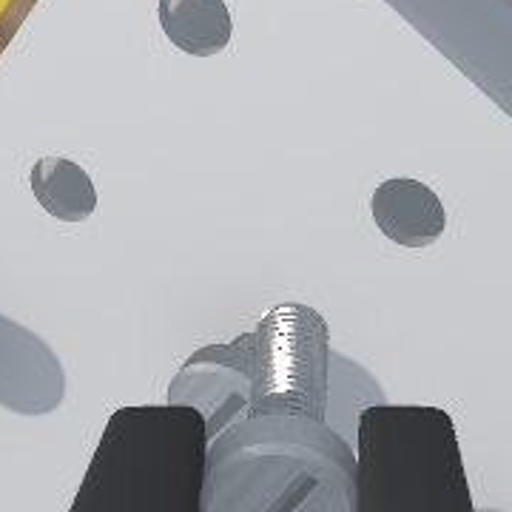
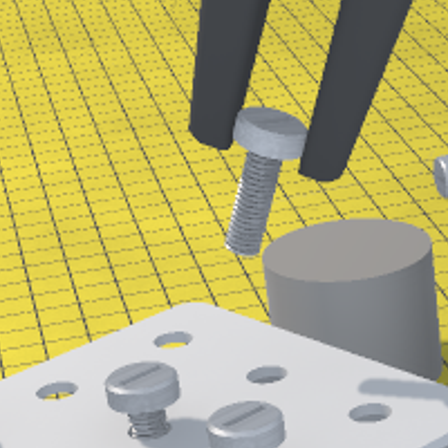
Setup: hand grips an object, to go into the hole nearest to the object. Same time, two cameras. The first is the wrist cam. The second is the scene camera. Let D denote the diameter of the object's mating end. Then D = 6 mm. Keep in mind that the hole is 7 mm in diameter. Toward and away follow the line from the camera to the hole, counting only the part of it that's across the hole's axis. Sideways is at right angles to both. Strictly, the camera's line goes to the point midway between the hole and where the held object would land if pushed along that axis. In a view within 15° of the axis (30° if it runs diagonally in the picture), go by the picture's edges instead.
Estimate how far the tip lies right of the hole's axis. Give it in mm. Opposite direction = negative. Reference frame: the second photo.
-1.3
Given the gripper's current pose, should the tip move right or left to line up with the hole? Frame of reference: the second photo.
Right
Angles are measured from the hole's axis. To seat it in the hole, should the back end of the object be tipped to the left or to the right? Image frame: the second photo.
left
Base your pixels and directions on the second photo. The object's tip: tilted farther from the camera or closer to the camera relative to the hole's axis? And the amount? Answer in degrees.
Farther, 6.1 degrees
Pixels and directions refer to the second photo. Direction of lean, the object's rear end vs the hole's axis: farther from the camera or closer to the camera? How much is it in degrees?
Closer, 6.1 degrees
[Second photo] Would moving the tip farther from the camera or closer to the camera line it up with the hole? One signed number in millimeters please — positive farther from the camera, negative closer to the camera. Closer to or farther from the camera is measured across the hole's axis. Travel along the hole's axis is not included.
-1.2
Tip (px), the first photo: x=292, y=331
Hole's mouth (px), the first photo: x=408, y=212
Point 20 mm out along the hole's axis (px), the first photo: x=321, y=330
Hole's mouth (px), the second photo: x=267, y=374
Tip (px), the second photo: x=241, y=248
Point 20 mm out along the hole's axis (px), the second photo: x=252, y=263
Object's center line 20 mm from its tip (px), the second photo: x=270, y=136
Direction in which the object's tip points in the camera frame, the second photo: [-0.29, 0.82, 0.49]
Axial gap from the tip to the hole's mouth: 22.3 mm
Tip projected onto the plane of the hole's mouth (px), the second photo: x=258, y=372
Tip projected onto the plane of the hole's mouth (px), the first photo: x=391, y=201
